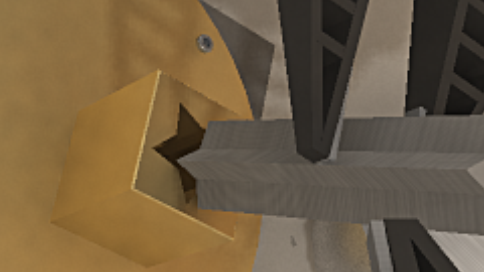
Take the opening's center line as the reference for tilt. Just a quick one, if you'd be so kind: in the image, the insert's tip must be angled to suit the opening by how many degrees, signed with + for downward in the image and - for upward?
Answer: +12°
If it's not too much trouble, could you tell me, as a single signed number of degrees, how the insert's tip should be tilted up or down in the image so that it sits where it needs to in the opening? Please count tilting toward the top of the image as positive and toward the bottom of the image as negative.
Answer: -12°
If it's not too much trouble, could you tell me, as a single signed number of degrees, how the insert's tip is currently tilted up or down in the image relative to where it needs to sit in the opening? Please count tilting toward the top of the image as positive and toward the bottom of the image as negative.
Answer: +12°
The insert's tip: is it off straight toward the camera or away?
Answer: Away, by 12°.
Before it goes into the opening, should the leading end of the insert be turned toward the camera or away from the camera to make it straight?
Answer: toward
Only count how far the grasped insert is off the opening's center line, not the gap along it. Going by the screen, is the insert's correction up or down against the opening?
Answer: The correction is up on the screen.
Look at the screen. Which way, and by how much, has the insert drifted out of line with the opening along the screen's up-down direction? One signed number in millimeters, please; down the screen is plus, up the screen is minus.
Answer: +4.2 mm
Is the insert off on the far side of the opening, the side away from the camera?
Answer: Yes
